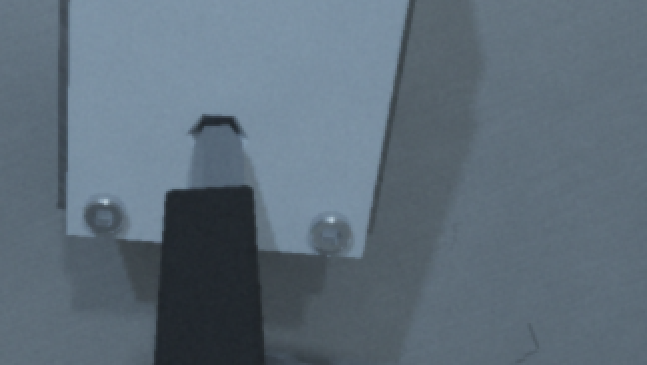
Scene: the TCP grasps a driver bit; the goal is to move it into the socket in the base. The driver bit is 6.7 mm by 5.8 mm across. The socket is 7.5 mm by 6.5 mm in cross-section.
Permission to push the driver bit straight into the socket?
Not yet. Swing the driver bit's tail end 5° away from the camera, pivoting on its tip. Roll it 8° clockwise, as seen from its tail end. Move the driver bit 1.0 mm away from the camera. Then push it straight in.
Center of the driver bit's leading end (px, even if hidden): x=217, y=142
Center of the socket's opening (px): x=216, y=138
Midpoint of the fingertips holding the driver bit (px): x=215, y=259
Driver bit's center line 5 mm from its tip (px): x=217, y=162
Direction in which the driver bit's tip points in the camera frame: [0.00, -0.39, 0.92]
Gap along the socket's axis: 2.4 mm
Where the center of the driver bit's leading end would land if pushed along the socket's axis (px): x=218, y=132
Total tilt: 5°
